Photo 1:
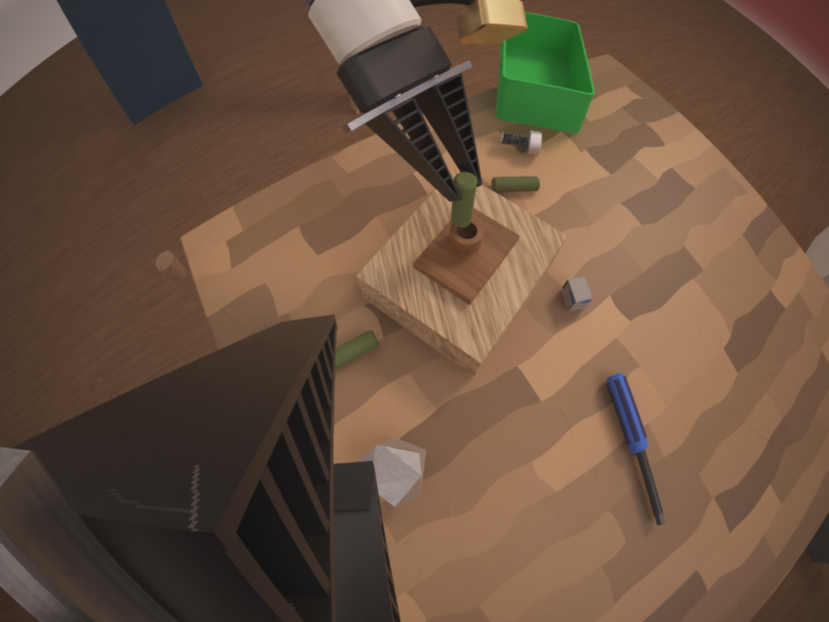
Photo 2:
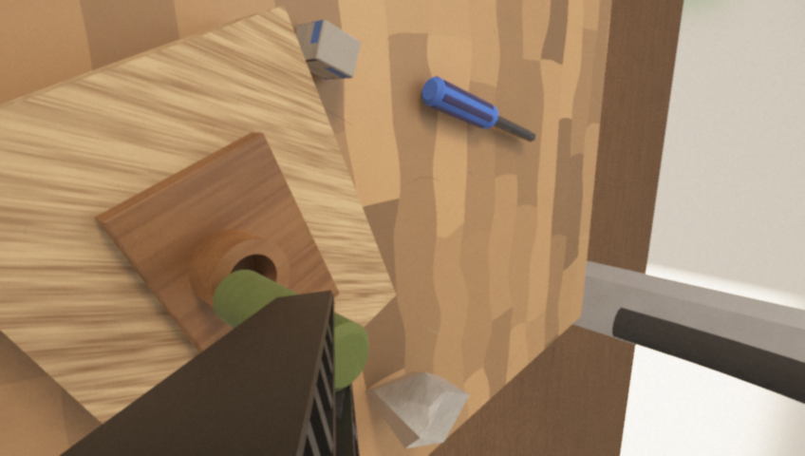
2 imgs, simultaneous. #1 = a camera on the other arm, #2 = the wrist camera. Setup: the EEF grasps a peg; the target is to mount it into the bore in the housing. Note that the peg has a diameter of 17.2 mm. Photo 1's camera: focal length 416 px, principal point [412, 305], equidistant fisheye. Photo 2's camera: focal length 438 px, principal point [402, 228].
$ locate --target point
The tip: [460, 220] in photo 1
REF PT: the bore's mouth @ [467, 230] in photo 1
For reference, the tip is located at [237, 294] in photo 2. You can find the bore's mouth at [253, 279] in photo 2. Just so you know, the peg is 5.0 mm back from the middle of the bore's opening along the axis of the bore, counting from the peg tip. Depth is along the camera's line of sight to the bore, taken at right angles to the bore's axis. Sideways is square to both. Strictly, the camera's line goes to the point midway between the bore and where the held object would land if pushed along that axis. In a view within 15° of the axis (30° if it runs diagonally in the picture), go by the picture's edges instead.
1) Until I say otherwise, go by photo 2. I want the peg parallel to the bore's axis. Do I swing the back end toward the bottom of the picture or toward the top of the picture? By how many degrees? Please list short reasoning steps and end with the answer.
Tip at [237, 294]
50 mm back along its center line: [338, 355]
If it were straight, that would be at [337, 353]
The difference has a component of 1.6 px toward the bottom of the picture
At about 4.42 px/mm, that's 1.6 / 4.42 = 0.4 mm
Its back end leans asin(0.4 / 50) = 0° that way
=> 0°

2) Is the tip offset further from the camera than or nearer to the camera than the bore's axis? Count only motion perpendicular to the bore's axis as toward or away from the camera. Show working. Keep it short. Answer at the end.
Photo 2: tip at [237, 294], bore at [253, 279]
Photo 1: tip at [460, 220], bore at [467, 230]
Let g be the gap along the axis, d the offset away from photo 2's camera, and s the offset downward in photo 2
s ≈ 6.4 mm
In photo 2 it looks -2.0 mm out along the axis: 0.55 g + 0.84 d - 0.03 s = -2.0
In photo 1 it looks 7.3 mm out along the axis: 0.56 g - 0.83 d + 0.02 s = 7.3
Solving: g = 4.9 mm, d = -5.3 mm
=> Nearer

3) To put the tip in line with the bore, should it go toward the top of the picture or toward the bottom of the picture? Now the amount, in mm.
Up, 6.4 mm
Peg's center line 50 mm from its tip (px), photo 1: [465, 181]
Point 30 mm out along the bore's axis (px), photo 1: [470, 208]
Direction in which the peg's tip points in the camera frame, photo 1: [0.03, 0.38, 0.92]
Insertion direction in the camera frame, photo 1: [0.02, 0.39, 0.92]
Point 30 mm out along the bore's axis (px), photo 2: [305, 306]
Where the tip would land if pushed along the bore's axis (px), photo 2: [229, 290]
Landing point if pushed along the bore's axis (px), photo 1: [460, 223]

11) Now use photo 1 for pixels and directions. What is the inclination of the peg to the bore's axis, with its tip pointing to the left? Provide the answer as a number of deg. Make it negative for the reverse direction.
0
